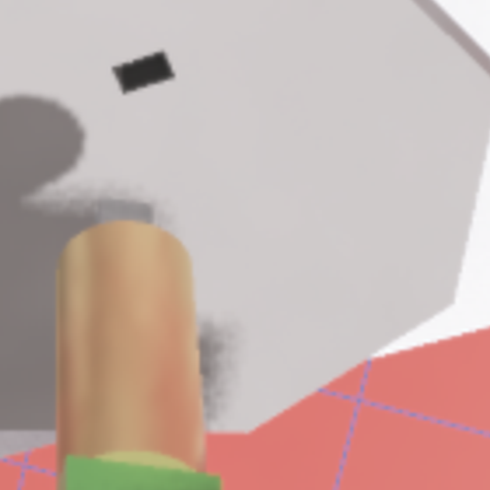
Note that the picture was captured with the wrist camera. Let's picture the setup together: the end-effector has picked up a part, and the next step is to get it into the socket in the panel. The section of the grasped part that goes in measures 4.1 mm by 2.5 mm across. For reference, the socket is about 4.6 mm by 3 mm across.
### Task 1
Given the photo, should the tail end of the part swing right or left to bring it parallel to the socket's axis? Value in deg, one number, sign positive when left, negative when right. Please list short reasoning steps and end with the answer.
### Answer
Tip at [122, 211]
20 mm back along its center line: [128, 390]
If it were straight, that would be at [130, 394]
The difference has a component of 1.6 px left
At about 14.07 px/mm, that's 1.6 / 14.07 = 0.1 mm
Its tail end leans asin(0.1 / 20) = 0° that way
Final answer: 0

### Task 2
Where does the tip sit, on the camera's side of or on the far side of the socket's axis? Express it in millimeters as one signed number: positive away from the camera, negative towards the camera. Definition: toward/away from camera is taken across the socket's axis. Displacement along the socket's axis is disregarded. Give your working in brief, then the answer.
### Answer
Tip at [122, 211], socket at [143, 72]
Gap along the axis ≈ 14.8 mm
Pushed straight in, it lands at [117, 96]
Its miss has a component of 22.6 px away from the camera
Scale that way ≈ 9.69 px/mm
Offset = 22.6 / 9.69 = 2.3 mm
Final answer: 2.3

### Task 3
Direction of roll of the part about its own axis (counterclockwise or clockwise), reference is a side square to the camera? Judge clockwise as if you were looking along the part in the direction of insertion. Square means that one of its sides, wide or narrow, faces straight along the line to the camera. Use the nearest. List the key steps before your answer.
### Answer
Across its tip, its midline runs from [96, 208] to [148, 215]
Square to the camera, that would run from [96, 212] to [148, 210]
So it's rolled about 13° clockwise
Final answer: Clockwise

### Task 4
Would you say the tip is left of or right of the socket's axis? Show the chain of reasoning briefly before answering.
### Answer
Tip at [122, 211], socket at [143, 72]
Gap along the axis ≈ 14.8 mm
Pushed straight in, it lands at [117, 96]
Its miss has a component of 27.2 px left
Scale that way ≈ 12.04 px/mm
Offset = 27.2 / 12.04 = 2.3 mm
Final answer: Left

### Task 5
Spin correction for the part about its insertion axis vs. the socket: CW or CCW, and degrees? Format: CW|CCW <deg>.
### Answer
CCW 32
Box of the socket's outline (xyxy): [111, 50, 175, 94]
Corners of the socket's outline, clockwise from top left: [111, 67], [164, 50], [175, 77], [123, 94]
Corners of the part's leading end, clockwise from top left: [99, 196], [151, 203], [144, 227], [93, 220]
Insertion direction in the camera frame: [0.02, -0.70, 0.71]
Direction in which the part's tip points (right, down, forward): [0.03, -0.69, 0.72]
